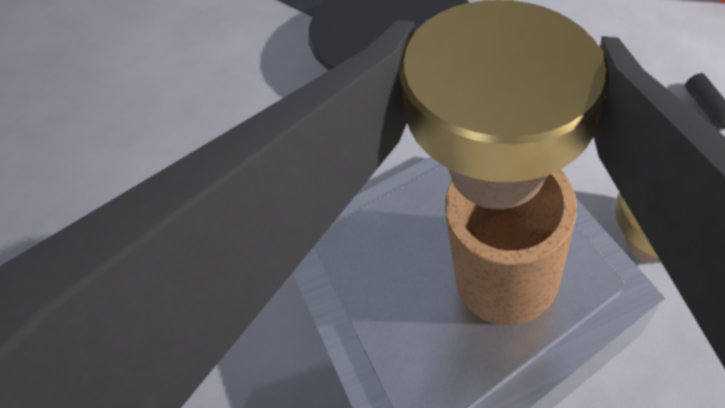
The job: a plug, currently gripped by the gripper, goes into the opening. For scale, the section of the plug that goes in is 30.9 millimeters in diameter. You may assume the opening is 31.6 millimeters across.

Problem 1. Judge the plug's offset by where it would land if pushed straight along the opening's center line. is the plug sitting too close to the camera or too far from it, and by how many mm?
too close to the camera, 3.2 mm

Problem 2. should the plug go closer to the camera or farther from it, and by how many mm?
farther from the camera, 3.2 mm

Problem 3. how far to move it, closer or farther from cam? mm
farther, 3.2 mm

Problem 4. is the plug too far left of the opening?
yes

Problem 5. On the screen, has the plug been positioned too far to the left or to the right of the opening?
It has been positioned too far to the left.

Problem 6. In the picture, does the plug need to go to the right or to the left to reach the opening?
It needs to go to the right.

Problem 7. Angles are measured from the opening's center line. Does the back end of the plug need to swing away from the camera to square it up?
No

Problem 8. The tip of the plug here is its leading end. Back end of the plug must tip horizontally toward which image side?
Left

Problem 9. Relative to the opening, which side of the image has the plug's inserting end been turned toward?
Left

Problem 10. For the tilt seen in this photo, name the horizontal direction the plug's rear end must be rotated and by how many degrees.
Left, 2°
